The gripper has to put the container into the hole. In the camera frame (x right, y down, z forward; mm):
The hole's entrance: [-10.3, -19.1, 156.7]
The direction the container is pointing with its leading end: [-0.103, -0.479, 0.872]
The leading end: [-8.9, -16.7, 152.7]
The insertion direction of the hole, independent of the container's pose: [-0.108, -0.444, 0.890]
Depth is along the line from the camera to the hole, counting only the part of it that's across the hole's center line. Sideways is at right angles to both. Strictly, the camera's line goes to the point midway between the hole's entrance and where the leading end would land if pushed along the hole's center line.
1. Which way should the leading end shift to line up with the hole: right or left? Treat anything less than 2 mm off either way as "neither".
neither

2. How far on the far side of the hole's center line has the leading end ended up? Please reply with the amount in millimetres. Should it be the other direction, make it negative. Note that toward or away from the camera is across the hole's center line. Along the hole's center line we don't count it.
0.5

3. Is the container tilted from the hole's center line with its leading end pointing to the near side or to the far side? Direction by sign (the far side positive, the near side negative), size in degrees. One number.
-2
